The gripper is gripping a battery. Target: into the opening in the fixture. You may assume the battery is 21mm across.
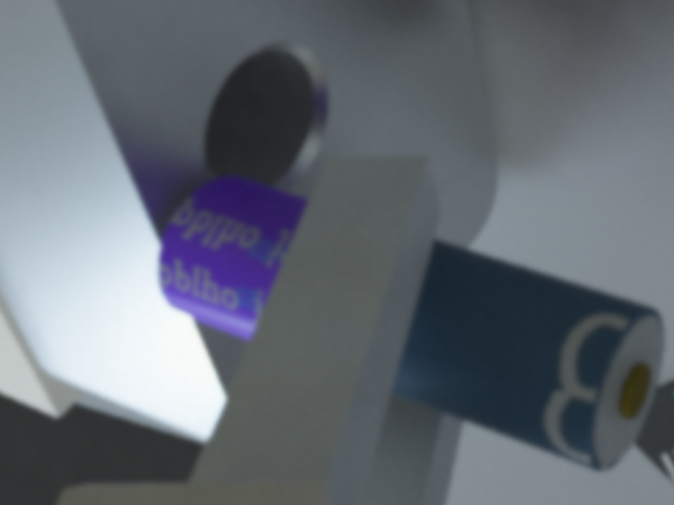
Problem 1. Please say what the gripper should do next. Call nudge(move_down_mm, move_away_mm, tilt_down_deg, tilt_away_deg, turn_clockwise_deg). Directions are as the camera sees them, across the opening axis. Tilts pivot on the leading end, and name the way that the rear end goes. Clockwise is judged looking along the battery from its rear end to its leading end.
nudge(-19.5, 3.3, 0, 0, 0)
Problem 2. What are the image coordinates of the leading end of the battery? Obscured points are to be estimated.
(212, 244)
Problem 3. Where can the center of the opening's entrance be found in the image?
(270, 124)
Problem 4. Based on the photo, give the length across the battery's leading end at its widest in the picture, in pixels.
149 px
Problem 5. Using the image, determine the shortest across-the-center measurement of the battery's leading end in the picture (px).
94 px
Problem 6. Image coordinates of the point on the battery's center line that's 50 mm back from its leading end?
(497, 342)
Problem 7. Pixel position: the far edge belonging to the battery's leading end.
(256, 254)
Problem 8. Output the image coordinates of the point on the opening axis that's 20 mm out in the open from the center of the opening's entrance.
(374, 153)
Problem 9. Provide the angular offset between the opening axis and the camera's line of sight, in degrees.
50°
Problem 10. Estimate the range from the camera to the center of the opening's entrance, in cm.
19.0 cm
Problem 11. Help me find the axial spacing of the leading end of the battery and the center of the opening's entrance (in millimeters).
1.1 mm
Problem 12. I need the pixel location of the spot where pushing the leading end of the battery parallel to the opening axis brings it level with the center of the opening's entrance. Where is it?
(206, 242)
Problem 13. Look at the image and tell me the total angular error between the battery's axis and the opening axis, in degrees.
0°
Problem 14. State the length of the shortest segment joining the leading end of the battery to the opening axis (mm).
19.8 mm
